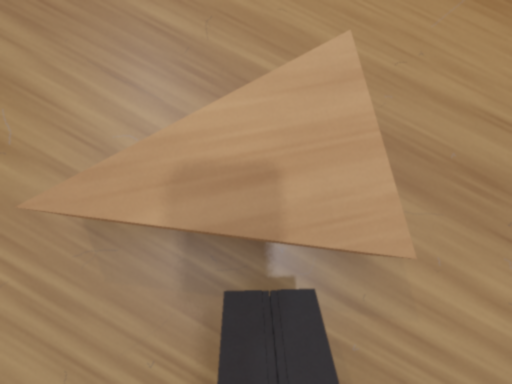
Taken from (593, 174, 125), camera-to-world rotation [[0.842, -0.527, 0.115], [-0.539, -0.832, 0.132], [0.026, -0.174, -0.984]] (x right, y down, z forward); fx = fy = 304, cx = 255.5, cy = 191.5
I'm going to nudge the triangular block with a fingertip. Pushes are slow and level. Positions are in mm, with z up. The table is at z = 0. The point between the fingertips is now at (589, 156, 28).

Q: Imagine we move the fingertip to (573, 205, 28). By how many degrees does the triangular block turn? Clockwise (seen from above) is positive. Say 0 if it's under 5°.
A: 17

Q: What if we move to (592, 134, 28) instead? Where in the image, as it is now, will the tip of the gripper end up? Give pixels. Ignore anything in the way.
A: (316, 361)

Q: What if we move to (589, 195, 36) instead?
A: (198, 191)
